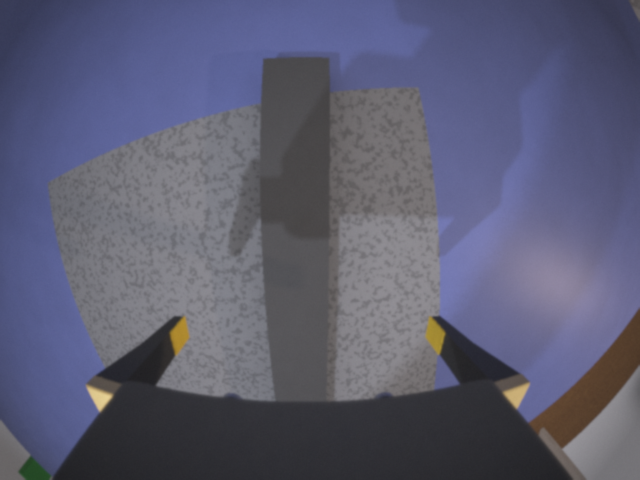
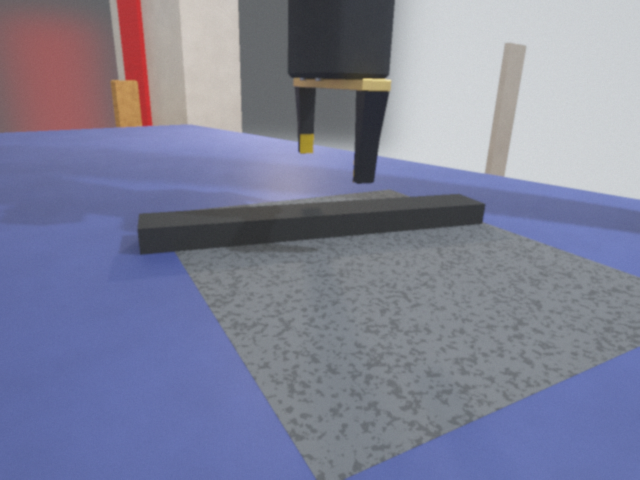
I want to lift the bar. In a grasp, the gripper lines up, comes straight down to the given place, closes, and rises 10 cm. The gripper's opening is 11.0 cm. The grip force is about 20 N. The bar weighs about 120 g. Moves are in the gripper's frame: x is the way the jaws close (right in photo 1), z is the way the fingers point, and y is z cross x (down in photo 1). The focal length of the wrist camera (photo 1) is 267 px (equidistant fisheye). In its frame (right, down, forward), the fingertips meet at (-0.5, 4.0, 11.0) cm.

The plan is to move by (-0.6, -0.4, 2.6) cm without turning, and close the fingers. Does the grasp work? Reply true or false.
false

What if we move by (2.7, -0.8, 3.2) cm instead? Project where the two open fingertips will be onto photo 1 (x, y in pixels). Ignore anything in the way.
(255, 288) and (447, 284)

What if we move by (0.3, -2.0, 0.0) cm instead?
(185, 286) and (439, 285)
